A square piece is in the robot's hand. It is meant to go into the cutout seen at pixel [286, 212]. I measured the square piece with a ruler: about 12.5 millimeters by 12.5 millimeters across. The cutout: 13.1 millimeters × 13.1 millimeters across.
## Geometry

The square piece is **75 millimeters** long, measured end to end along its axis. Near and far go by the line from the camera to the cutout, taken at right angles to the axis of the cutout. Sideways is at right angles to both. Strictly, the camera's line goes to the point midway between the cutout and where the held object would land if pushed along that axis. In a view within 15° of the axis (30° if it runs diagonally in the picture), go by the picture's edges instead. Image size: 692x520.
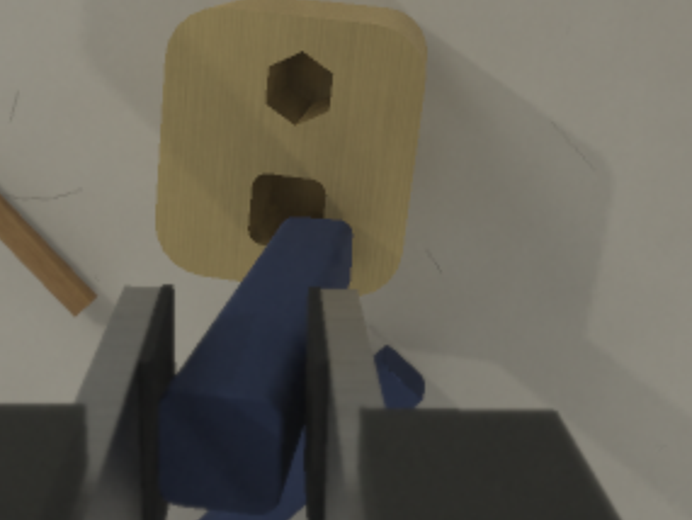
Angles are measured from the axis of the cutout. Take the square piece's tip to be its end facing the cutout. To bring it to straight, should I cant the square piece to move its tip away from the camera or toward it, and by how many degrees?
Tip toward the camera, 2°
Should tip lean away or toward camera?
toward
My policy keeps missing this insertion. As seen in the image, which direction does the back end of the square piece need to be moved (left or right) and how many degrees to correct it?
Right, 2 degrees
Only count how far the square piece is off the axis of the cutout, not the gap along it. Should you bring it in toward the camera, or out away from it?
In toward the camera
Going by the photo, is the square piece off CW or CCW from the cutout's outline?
It's off 5° CCW.
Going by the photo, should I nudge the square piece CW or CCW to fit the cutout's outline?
Nudge it 5° CW.
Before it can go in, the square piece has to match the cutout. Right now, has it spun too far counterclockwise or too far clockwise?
counterclockwise
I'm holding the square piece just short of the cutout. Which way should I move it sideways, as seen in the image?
Left.
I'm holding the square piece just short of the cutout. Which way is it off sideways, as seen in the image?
Right.
